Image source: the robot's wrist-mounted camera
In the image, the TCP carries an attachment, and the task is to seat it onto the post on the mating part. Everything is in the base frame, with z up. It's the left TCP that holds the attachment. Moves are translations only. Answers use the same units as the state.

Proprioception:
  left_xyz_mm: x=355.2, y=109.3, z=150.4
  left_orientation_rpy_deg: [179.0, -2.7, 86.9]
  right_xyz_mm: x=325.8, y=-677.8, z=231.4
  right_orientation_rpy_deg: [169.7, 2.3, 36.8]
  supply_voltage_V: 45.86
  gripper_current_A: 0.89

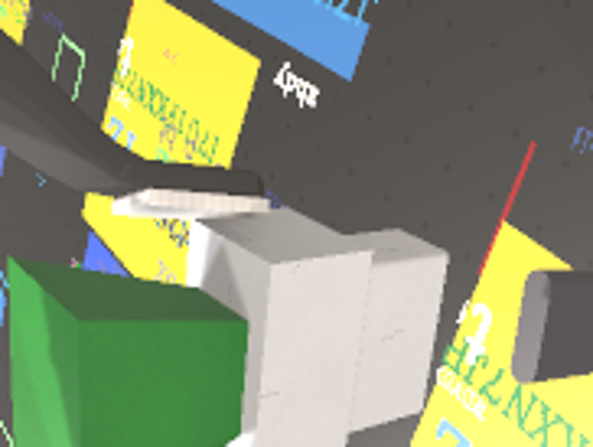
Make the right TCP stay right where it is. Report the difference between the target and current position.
x=0.0, y=0.0, z=0.0
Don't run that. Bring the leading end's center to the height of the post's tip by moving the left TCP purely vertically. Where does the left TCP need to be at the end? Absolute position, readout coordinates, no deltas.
x=355.2, y=109.3, z=123.1
